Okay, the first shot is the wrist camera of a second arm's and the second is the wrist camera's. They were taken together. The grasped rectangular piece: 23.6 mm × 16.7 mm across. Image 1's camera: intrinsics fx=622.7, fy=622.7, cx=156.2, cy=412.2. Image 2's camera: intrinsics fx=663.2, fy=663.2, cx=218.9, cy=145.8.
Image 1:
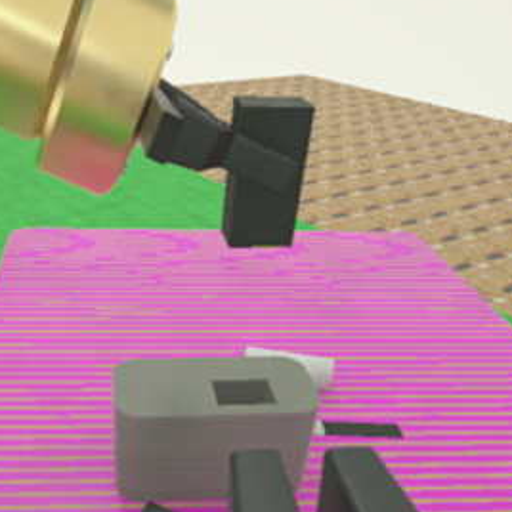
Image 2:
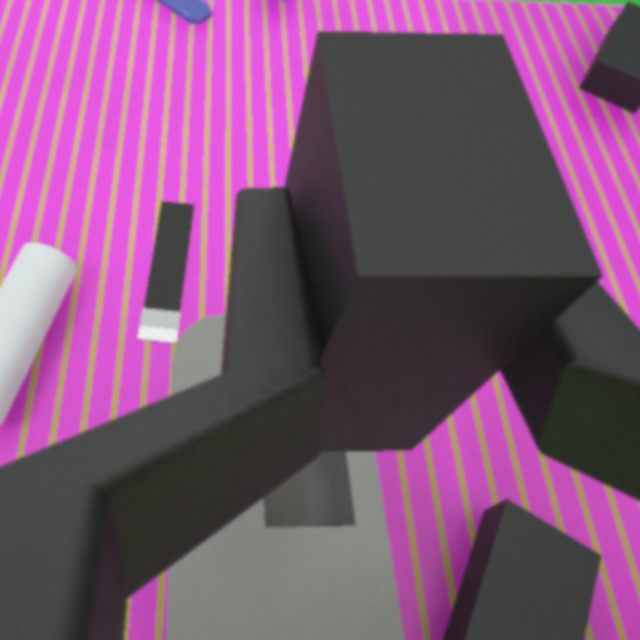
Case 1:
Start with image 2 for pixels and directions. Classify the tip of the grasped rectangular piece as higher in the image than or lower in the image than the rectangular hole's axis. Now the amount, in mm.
lower, 2.1 mm
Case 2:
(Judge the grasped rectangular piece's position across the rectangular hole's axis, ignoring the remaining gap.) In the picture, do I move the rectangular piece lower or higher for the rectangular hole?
Move it higher in the picture.
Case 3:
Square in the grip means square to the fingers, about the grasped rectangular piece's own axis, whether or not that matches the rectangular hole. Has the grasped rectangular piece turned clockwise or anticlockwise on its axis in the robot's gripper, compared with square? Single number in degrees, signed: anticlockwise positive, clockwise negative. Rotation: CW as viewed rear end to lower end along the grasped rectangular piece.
0
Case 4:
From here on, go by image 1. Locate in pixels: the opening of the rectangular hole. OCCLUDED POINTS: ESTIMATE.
(243, 391)
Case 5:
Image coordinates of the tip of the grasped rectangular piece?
(255, 239)
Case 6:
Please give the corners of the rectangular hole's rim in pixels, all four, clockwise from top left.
(210, 380), (267, 379), (277, 403), (217, 405)
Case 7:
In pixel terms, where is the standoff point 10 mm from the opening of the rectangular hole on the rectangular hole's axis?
(246, 372)
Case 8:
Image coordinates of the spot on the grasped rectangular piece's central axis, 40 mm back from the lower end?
(270, 124)
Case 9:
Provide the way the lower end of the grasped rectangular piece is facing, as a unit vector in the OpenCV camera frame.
[-0.03, 0.80, 0.60]
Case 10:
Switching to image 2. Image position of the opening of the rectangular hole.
(304, 458)
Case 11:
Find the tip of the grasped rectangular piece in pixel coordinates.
(332, 356)
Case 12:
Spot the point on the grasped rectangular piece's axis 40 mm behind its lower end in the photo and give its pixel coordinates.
(415, 188)
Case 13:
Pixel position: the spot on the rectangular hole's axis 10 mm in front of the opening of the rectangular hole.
(311, 446)
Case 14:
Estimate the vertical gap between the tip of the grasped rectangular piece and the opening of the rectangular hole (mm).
66.0 mm
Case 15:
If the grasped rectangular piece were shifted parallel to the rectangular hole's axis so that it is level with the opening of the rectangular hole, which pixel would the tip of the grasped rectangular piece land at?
(276, 469)
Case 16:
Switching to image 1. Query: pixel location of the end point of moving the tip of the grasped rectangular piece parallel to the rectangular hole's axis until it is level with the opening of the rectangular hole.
(236, 384)
